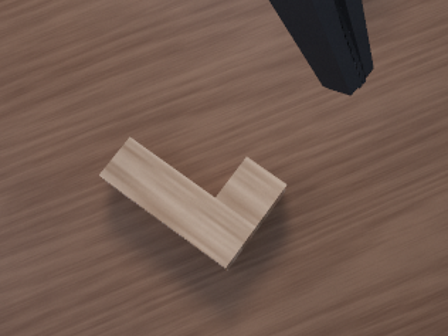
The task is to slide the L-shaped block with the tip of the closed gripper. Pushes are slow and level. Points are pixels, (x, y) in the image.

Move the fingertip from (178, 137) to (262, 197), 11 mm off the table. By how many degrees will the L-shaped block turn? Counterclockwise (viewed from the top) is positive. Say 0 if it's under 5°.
-22
